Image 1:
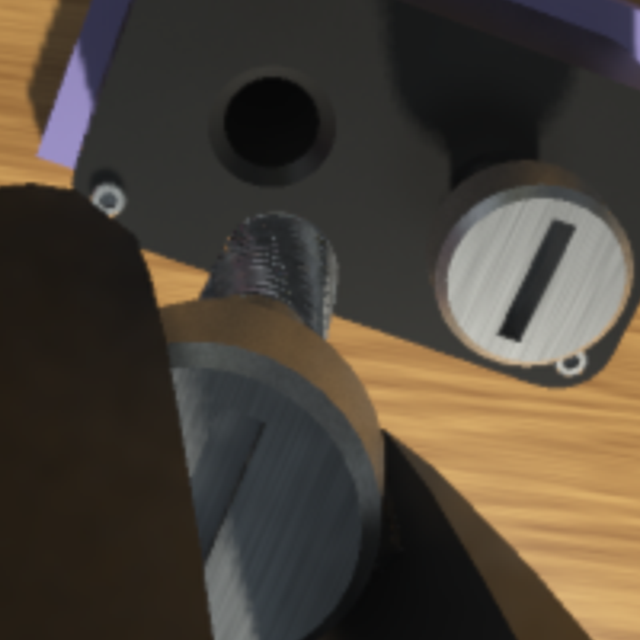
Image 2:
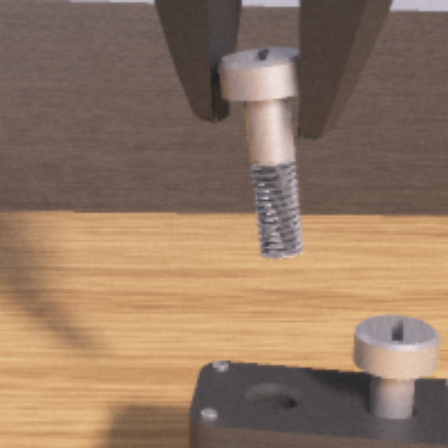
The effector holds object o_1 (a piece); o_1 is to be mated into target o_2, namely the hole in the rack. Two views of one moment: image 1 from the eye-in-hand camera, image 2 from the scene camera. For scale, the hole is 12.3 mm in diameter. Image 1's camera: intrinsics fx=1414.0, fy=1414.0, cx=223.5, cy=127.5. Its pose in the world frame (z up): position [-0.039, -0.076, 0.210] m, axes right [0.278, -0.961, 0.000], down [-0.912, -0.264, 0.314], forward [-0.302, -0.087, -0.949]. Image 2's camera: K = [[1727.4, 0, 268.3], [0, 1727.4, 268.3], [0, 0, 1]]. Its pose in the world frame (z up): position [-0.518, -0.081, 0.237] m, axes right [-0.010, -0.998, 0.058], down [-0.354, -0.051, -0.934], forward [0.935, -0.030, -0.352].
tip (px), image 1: (279, 267)
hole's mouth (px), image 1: (272, 127)
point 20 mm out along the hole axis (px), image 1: (277, 182)
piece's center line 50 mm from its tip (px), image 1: (205, 500)
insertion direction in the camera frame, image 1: [0.00, -0.31, 0.95]
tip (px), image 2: (282, 253)
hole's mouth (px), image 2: (274, 396)
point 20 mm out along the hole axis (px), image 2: (278, 328)
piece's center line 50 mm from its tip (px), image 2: (263, 65)
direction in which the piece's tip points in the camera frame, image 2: [0.10, 0.95, 0.29]
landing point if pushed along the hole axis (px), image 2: (272, 397)
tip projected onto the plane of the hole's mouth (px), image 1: (266, 133)

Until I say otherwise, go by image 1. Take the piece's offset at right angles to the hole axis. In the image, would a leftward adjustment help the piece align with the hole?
No

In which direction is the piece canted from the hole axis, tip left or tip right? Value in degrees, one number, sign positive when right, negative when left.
+7

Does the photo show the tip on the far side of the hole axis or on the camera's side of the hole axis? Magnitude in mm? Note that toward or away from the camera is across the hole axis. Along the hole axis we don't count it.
far side, 1 mm

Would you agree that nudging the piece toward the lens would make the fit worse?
No

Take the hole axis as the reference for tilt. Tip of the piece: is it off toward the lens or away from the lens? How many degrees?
Away from the lens, 7°

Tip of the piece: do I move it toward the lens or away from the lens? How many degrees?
Toward the lens, 7°

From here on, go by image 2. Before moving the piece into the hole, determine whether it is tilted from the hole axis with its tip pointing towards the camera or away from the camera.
towards

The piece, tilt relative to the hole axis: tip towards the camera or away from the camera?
towards
